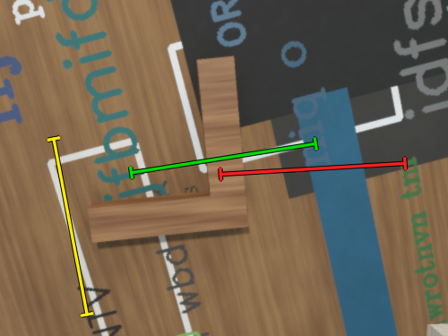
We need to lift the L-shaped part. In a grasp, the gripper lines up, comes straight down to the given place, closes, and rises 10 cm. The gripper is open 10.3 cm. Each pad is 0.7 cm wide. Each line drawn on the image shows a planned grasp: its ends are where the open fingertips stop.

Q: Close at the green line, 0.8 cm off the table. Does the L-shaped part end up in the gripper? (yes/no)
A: yes
